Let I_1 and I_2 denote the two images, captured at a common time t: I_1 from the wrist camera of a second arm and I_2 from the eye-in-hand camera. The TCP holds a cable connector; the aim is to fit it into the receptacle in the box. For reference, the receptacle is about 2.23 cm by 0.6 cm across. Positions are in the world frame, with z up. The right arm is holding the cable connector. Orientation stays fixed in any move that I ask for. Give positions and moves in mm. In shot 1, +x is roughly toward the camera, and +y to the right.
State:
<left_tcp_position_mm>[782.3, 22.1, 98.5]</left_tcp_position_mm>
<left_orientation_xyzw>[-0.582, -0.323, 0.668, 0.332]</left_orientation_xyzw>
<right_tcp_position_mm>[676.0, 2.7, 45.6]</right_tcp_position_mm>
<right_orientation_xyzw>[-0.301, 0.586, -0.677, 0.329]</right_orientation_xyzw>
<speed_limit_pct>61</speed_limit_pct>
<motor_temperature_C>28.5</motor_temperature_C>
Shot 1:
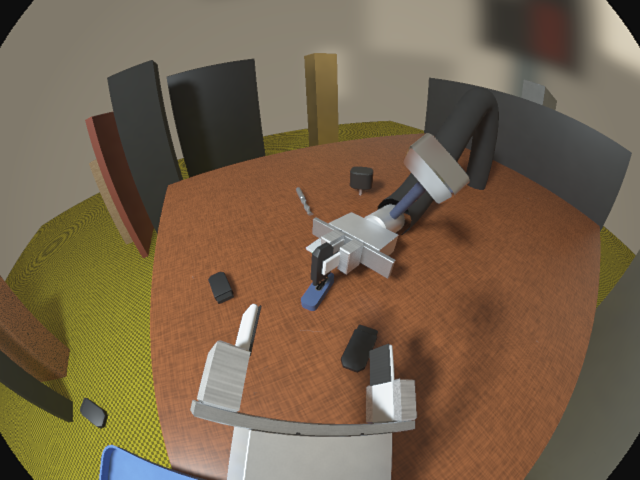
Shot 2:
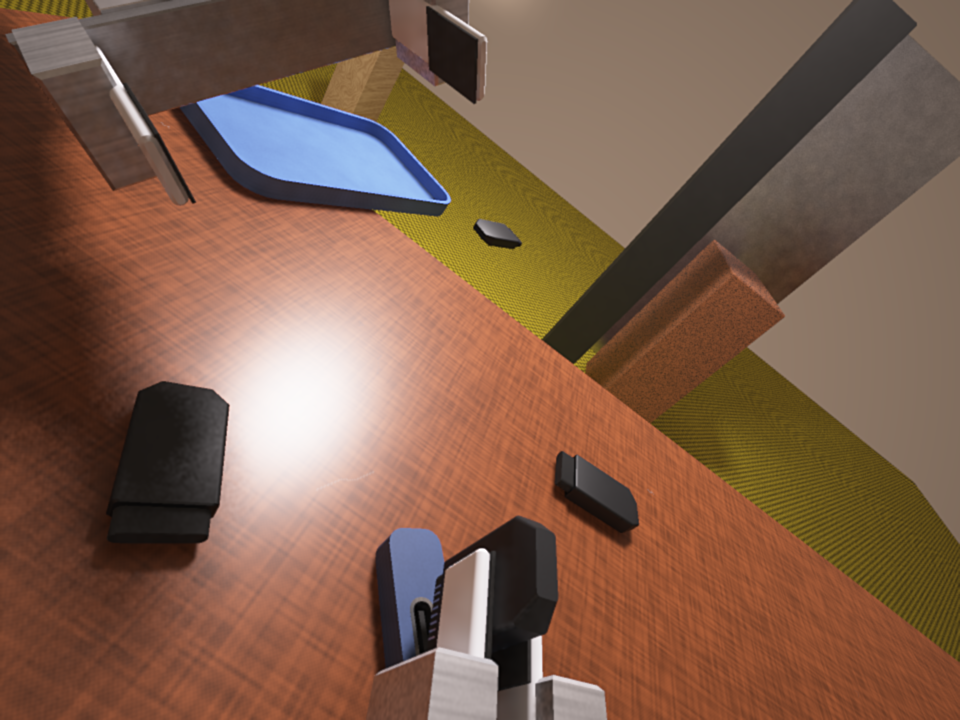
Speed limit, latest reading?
61%
